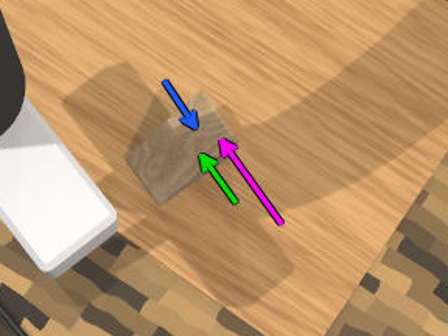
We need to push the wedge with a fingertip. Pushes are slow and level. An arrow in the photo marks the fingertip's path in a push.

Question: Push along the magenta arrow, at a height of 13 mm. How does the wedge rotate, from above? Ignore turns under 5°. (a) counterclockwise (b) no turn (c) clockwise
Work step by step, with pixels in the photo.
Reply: The push goes from (280, 222) to (222, 141).
In the photo, it goes mostly up.
The center of mass is at (189, 145).
The push's line passes right of the center of mass.
Pushing up, right of the center of mass, turns it counterclockwise.
Answer: a
